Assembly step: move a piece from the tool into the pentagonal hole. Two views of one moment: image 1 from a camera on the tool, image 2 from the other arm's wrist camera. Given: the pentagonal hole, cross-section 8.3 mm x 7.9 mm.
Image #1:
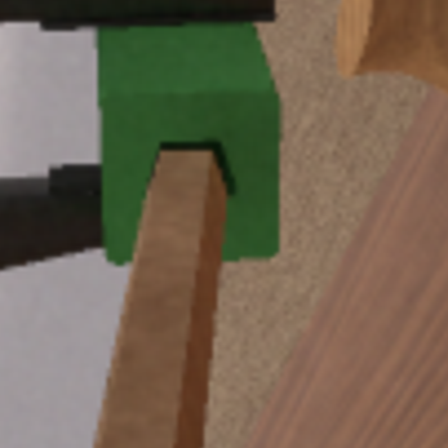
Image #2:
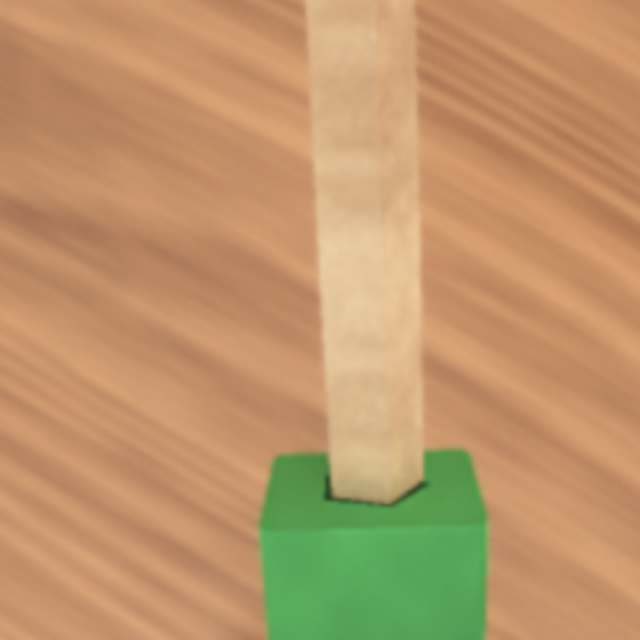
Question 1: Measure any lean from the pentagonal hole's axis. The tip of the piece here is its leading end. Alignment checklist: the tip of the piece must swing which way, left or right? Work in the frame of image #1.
left
